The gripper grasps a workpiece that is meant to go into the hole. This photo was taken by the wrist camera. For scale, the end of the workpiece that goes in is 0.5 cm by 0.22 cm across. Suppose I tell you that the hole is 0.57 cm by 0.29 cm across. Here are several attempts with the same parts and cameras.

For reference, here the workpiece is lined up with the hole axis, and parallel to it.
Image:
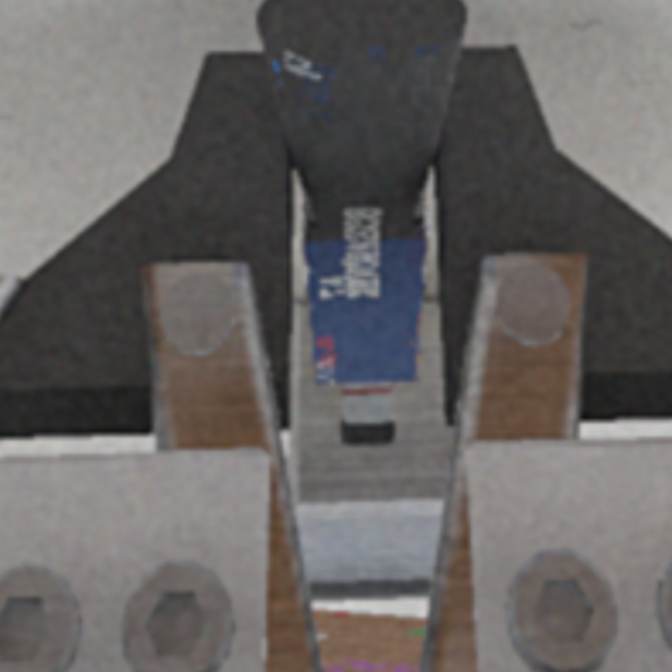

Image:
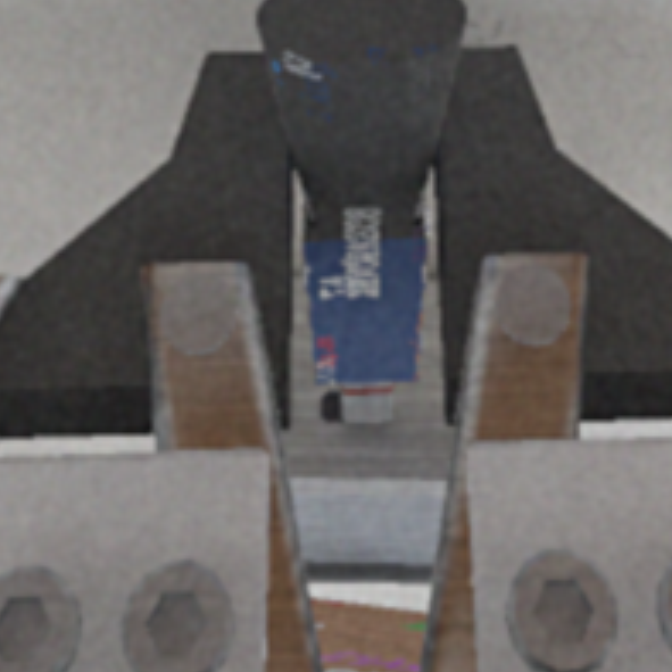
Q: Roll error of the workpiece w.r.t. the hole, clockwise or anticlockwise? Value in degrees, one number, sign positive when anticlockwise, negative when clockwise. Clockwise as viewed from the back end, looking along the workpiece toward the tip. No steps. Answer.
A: +2
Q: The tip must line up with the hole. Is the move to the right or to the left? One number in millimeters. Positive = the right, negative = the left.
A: -2.0
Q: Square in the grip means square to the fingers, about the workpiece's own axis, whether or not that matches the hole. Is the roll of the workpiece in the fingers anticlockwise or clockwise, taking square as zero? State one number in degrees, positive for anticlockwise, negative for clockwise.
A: 0

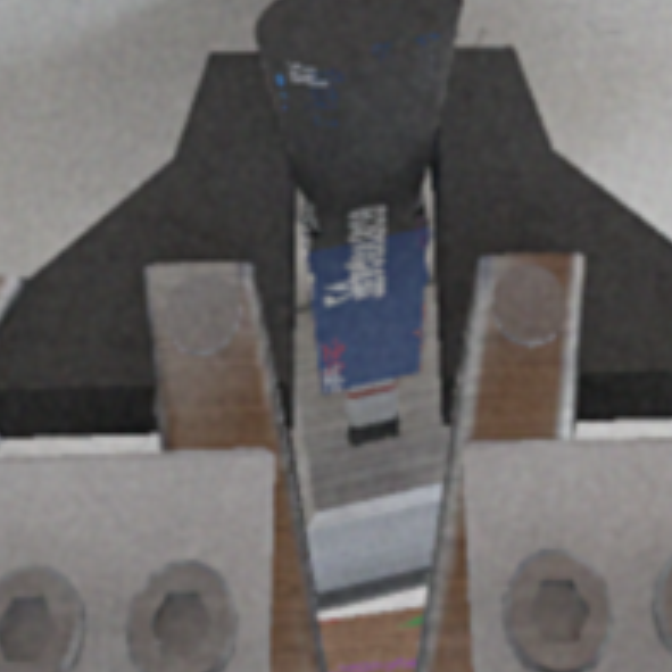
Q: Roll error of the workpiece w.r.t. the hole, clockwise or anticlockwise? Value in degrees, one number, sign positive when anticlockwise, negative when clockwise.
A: 0
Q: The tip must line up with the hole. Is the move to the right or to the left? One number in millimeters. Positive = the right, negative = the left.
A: +0.2
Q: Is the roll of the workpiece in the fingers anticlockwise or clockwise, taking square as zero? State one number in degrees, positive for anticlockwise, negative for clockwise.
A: +10

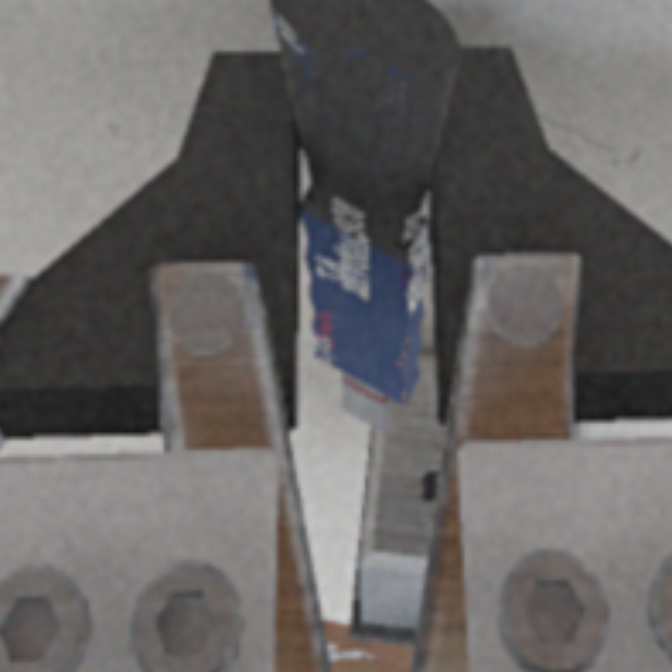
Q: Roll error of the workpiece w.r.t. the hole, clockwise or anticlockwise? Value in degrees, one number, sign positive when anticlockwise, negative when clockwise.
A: -20
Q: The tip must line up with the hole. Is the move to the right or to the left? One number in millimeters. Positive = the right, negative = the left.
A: +8.5
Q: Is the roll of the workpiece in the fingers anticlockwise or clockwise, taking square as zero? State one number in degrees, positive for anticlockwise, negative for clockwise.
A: -28

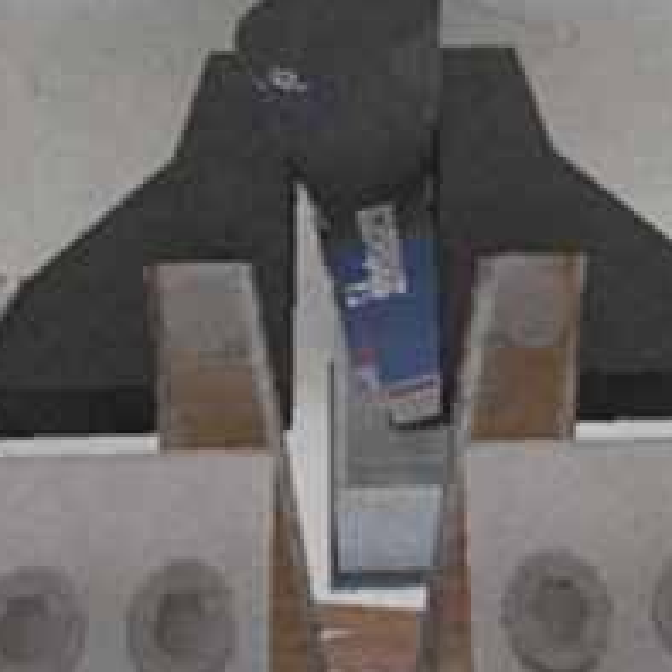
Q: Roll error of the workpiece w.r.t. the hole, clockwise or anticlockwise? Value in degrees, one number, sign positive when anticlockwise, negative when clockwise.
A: +11
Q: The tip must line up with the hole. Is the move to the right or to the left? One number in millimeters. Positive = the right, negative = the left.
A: +0.1
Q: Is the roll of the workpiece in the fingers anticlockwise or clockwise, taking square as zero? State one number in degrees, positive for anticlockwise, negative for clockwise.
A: +11

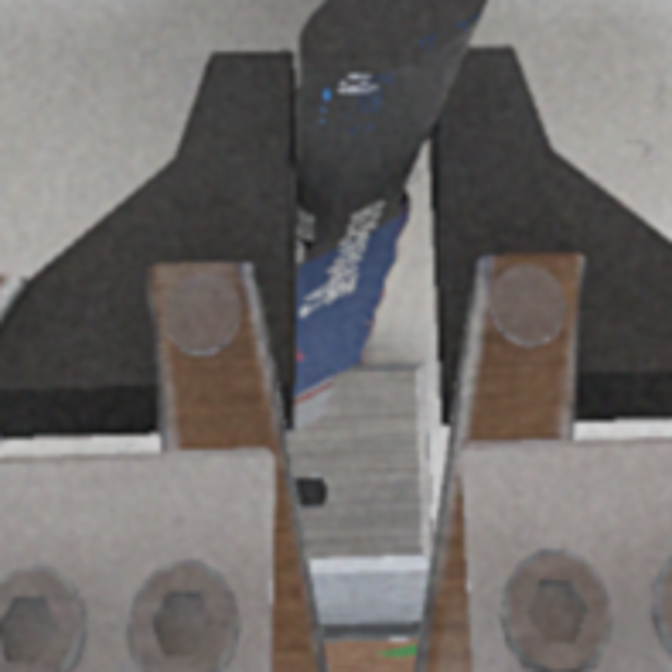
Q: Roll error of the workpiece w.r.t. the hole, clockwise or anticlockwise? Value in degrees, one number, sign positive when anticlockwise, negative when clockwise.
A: +26
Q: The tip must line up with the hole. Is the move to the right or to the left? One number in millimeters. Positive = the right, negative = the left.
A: -0.8
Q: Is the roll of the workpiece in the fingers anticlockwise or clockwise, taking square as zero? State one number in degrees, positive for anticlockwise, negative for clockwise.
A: +26

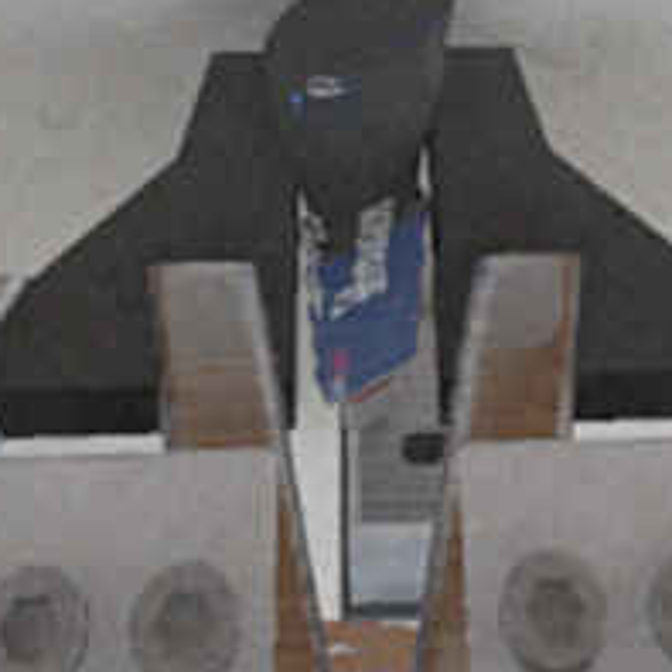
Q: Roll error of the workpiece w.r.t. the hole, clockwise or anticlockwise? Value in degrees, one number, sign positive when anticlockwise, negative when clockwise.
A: +26
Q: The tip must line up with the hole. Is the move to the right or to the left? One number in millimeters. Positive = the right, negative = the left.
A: +6.4
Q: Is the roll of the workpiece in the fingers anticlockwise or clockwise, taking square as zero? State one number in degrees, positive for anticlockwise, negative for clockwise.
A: +26
